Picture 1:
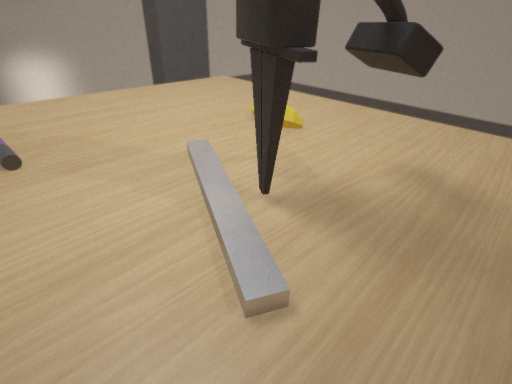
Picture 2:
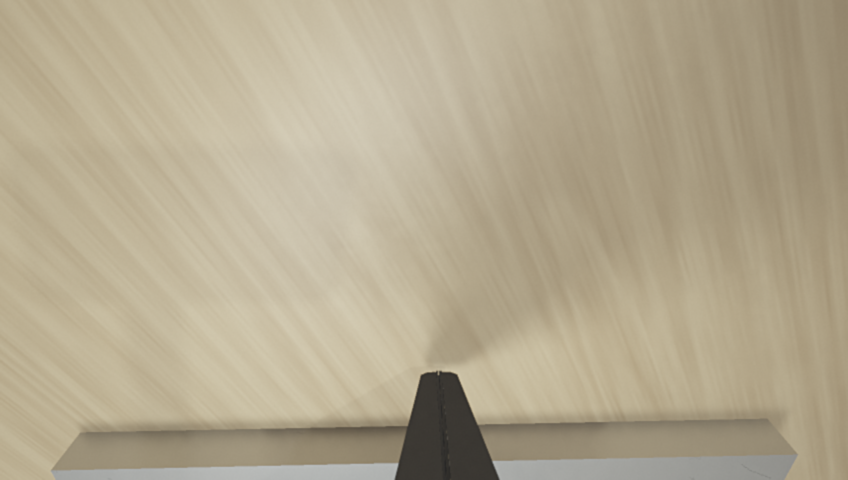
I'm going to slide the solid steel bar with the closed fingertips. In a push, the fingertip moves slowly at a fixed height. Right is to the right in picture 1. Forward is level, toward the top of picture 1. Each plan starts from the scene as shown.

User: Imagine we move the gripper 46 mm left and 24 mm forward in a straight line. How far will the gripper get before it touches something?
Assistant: About 35 mm

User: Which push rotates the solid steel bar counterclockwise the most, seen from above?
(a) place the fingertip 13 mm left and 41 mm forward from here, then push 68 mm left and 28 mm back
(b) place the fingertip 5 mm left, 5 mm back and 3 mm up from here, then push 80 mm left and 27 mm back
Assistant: (a)

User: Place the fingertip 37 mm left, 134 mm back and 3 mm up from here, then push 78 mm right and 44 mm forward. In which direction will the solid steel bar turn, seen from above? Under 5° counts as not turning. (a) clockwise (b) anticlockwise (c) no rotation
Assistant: b

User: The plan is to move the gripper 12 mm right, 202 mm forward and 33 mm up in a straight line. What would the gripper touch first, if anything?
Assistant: Nothing

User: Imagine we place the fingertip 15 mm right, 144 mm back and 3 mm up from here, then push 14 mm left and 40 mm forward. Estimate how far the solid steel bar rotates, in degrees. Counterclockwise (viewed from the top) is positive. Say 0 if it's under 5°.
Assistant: 0

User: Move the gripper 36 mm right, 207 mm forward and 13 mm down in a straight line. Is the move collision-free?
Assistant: No.

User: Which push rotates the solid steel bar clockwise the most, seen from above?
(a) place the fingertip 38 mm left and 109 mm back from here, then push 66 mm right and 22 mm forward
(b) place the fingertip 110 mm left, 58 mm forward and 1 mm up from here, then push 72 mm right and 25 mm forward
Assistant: (b)
